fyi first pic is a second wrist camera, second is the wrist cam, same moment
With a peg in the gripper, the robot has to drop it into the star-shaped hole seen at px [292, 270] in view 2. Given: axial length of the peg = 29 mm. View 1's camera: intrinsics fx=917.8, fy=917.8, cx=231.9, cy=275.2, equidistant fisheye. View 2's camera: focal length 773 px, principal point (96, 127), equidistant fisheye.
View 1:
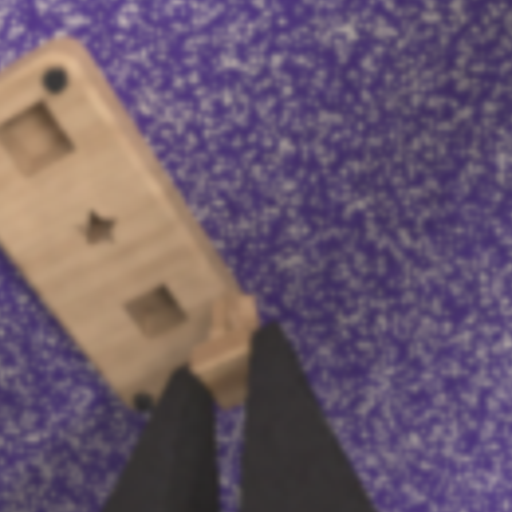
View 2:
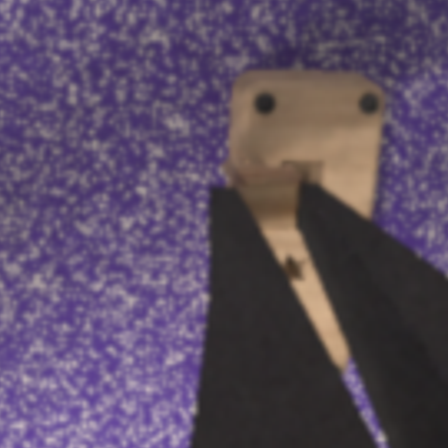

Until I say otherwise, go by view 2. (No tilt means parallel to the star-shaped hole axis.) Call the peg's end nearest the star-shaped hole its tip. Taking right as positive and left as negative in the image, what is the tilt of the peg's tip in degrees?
-3°
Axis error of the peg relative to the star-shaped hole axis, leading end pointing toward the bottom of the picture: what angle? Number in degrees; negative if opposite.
0
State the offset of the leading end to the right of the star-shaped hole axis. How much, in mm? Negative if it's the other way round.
-17.8
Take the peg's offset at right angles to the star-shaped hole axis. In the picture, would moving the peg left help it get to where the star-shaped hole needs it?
No
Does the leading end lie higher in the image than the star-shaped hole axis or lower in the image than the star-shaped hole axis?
higher
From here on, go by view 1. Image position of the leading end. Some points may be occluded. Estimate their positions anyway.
(234, 304)
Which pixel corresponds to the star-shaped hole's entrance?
(97, 230)
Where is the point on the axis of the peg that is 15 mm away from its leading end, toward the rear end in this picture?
(235, 342)
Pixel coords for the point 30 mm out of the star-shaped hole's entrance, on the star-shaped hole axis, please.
(85, 301)
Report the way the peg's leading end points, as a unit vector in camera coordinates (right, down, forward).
[0.00, -0.53, 0.85]
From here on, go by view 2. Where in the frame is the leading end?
(238, 164)
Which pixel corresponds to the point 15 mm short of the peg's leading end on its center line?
(254, 185)
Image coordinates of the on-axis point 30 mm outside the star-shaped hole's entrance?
(323, 325)
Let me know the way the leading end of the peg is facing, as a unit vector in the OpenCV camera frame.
[-0.08, -0.28, 0.96]
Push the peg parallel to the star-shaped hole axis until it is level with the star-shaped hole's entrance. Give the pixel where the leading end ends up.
(236, 161)
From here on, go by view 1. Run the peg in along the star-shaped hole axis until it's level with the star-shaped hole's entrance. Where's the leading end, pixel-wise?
(234, 298)
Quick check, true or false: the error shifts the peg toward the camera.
False
